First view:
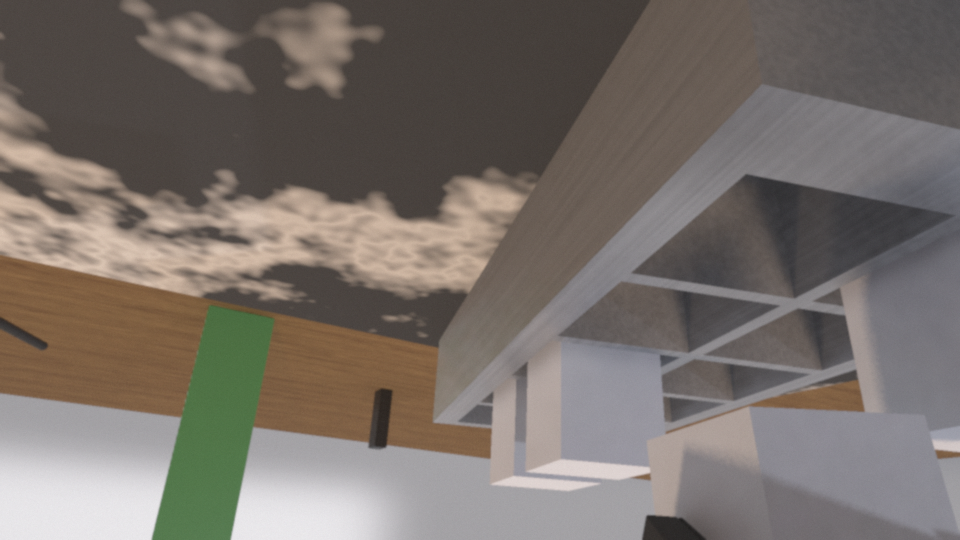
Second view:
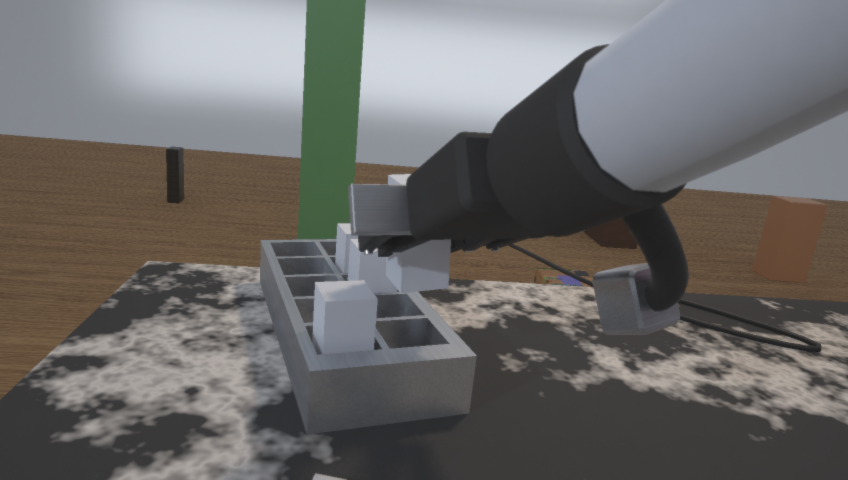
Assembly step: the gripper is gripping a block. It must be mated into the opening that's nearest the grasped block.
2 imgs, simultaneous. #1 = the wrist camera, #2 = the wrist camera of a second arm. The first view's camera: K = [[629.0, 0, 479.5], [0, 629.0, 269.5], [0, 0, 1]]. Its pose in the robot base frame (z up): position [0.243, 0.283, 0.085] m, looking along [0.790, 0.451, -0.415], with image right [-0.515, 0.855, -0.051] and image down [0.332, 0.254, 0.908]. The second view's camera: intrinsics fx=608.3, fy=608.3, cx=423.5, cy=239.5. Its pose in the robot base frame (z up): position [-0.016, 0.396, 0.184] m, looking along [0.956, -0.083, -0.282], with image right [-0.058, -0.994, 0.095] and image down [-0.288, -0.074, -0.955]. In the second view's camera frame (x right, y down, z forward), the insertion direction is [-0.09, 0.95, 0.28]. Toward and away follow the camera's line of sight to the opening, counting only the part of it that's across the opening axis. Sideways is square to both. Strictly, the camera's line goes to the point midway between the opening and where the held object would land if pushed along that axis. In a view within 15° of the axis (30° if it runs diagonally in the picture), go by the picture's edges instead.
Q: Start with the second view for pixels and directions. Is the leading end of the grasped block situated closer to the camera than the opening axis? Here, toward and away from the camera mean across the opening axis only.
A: no
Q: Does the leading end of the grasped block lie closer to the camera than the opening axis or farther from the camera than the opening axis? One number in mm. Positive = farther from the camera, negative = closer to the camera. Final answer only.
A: 4
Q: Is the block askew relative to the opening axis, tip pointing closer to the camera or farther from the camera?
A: farther
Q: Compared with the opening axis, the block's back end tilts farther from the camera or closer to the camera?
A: closer
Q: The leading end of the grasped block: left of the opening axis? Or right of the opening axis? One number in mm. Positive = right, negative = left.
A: 1
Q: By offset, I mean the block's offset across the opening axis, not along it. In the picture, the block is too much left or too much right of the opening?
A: Too much right
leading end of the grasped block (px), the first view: (772, 429)
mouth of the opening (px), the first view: (774, 247)
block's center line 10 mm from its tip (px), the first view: (785, 499)
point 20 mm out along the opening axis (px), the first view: (793, 364)
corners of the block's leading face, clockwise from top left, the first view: (646, 440), (748, 406), (924, 414), (789, 445)
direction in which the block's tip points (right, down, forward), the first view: [-0.01, -0.91, 0.41]
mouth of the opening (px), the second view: (409, 332)
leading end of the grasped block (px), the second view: (416, 281)
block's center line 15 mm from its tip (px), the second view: (417, 256)
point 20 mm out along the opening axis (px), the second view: (412, 299)
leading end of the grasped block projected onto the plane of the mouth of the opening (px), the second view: (411, 329)
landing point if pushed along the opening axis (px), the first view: (747, 254)
